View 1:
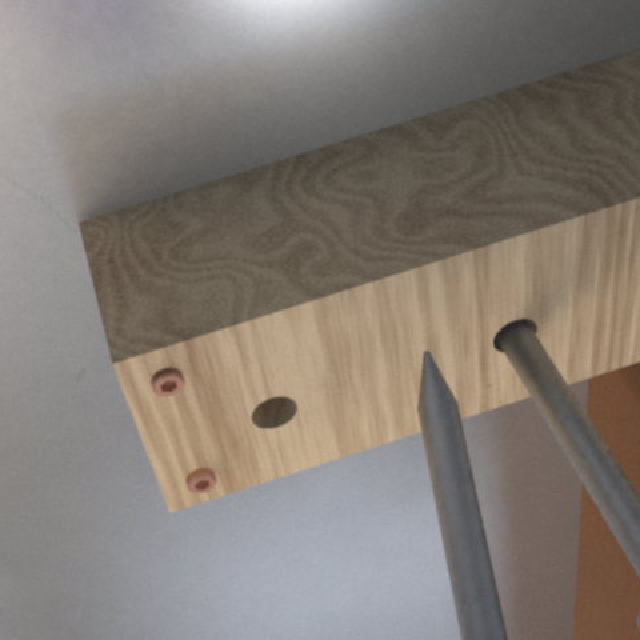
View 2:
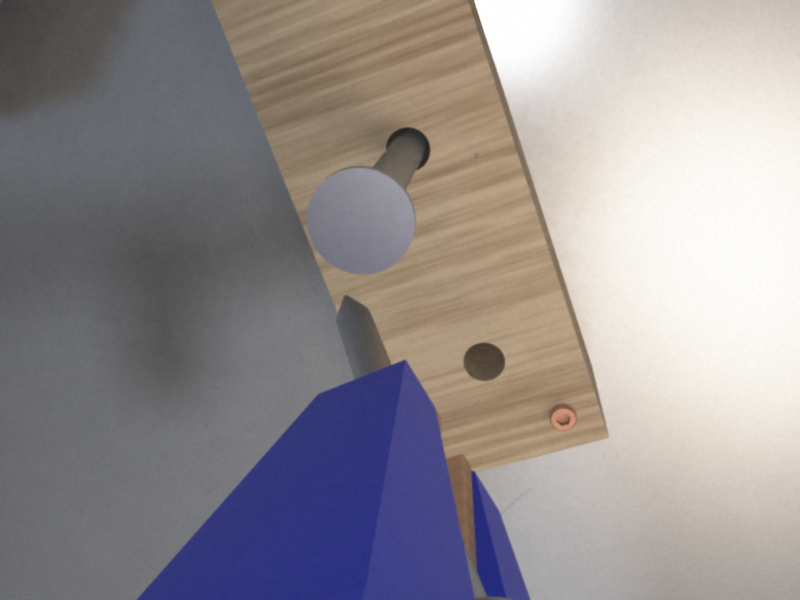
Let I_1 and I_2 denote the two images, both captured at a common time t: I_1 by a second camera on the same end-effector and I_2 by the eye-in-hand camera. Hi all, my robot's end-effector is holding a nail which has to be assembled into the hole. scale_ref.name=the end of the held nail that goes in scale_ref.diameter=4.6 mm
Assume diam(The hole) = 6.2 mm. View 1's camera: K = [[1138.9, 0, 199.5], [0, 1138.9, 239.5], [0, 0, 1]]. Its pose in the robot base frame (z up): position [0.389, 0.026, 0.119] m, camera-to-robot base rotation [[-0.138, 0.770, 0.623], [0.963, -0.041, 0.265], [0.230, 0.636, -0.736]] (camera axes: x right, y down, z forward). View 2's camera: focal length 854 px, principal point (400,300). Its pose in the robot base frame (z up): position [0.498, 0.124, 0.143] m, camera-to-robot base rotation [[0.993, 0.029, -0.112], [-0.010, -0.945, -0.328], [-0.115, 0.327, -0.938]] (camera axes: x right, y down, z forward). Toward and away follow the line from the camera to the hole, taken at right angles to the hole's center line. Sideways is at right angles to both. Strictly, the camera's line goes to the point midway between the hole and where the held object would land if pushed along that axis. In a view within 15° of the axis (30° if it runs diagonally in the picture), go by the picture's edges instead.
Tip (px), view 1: (426,352)
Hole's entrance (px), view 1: (274,412)
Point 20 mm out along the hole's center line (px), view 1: (322,541)
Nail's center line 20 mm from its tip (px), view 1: (460,519)
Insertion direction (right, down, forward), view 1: [-0.23, -0.64, 0.74]
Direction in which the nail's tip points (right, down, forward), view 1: [-0.08, -0.85, 0.53]
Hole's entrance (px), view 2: (484,361)
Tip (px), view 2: (345,297)
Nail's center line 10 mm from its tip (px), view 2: (357,329)
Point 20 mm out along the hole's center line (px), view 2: (480,424)
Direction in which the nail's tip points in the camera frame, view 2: [-0.21, -0.41, 0.89]
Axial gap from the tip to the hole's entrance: 8.8 mm
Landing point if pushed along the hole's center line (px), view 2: (356,277)
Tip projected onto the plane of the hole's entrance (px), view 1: (399,300)
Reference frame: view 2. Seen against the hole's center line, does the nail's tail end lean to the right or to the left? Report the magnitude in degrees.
19 degrees right
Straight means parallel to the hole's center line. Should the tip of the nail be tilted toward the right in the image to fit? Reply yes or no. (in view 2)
yes
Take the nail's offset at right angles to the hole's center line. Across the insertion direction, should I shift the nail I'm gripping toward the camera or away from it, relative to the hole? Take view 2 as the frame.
I should shift it away from the camera.
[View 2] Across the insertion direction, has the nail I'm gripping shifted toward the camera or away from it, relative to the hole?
It has shifted toward the camera.
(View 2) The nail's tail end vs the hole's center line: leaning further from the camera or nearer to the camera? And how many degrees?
1 degree further
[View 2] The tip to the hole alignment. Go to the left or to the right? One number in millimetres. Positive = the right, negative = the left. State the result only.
21.2
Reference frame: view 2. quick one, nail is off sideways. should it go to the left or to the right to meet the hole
to the right
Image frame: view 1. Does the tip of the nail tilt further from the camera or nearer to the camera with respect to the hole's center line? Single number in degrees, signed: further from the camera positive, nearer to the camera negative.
-14
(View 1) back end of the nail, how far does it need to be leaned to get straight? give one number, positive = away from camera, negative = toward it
-14°
